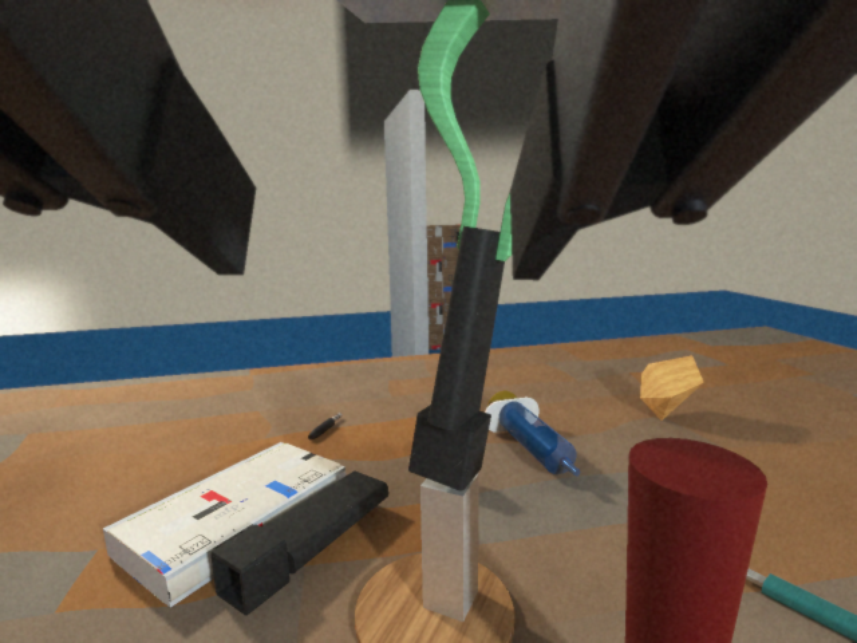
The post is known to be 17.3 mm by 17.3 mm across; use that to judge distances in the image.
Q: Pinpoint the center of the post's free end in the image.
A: [450, 479]
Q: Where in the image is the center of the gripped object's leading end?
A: [445, 469]
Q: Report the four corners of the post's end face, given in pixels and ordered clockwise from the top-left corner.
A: [438, 464], [478, 473], [463, 496], [420, 485]
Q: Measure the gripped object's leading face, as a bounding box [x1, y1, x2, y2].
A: [406, 449, 482, 492]
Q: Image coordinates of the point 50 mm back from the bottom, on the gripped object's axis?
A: [468, 340]
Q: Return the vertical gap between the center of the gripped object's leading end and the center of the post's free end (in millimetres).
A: 6.8 mm
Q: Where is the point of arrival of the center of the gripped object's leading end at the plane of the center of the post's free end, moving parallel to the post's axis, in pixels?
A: [445, 486]
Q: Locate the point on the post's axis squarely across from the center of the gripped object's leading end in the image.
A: [450, 463]
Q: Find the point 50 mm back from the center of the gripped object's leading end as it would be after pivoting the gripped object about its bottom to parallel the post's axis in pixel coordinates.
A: [444, 340]
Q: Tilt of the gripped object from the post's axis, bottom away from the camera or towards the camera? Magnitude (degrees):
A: Towards, 2°
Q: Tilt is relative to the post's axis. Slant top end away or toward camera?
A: toward
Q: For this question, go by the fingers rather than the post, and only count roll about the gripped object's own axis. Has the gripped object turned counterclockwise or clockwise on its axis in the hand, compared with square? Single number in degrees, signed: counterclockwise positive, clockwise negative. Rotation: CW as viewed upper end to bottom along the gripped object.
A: 0
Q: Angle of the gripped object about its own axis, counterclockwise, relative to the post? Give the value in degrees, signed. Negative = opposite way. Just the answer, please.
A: 0
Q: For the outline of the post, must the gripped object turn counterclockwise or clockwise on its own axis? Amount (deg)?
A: 0°
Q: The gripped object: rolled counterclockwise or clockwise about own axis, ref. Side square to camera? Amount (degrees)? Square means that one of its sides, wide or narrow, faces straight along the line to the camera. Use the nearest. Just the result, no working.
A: Clockwise, 18°
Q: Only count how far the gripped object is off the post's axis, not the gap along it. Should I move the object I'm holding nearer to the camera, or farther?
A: I should move it farther.
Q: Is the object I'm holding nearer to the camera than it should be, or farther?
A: It's nearer than it should be.
